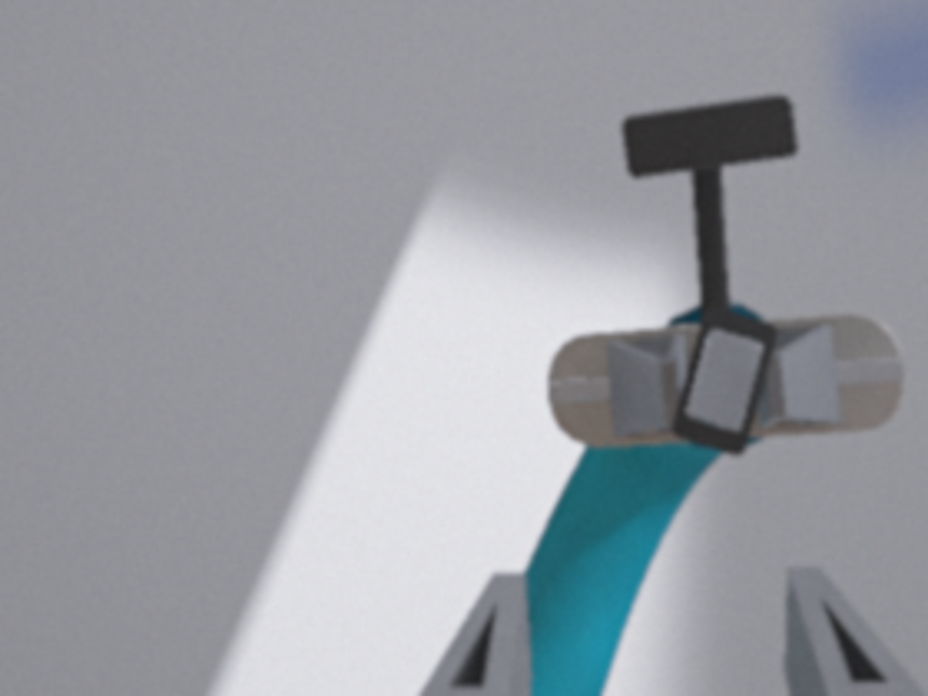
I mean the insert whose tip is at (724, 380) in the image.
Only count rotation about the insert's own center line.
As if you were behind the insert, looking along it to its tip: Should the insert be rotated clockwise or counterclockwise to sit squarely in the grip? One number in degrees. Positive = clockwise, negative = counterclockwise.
21.2
